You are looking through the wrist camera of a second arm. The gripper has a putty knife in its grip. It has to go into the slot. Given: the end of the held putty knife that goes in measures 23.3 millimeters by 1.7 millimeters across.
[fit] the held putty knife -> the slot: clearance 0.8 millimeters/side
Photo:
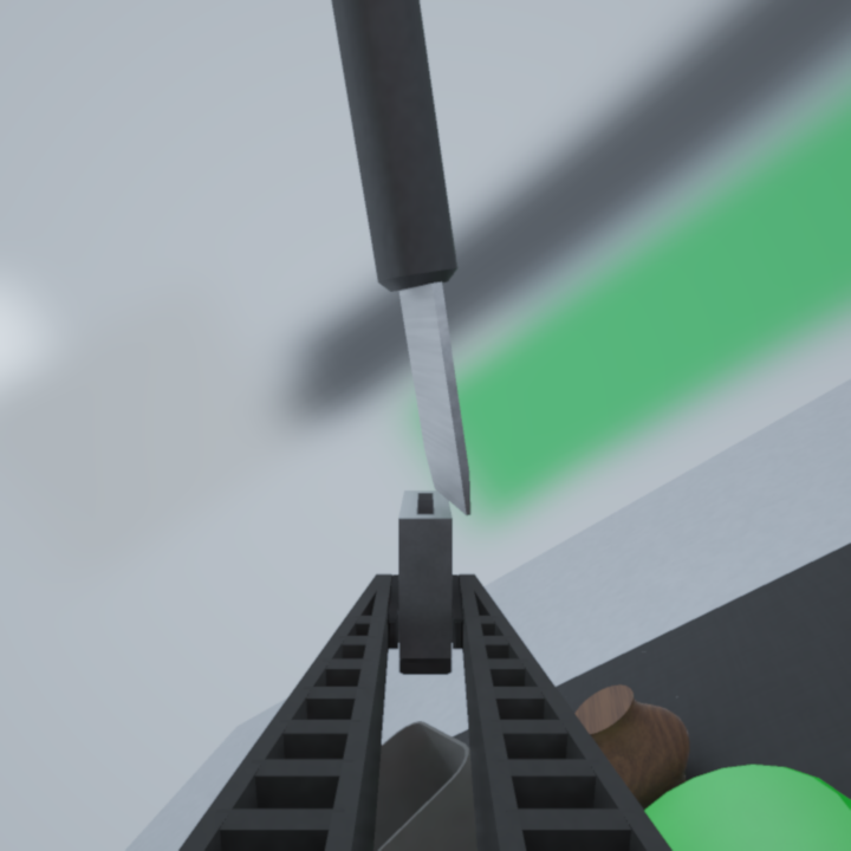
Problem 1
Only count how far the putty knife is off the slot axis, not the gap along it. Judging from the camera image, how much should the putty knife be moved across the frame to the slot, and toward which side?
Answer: 5.1 mm toward the left

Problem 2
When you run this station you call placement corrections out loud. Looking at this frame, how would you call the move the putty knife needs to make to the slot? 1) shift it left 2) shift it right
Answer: 1

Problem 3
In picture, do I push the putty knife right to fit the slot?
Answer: No

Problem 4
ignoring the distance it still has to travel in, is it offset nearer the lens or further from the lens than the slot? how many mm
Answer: nearer the lens, 6.0 mm

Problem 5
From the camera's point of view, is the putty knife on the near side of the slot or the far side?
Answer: The near side.

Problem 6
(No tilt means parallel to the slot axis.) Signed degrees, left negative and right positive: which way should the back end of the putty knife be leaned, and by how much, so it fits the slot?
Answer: +9°

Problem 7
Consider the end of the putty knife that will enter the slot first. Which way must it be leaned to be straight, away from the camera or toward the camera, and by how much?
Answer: Toward the camera, 8°

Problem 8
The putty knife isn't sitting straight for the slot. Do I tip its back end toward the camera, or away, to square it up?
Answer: Away

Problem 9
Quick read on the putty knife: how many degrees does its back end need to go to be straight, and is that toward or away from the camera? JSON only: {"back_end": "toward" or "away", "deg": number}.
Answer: {"back_end": "away", "deg": 8}
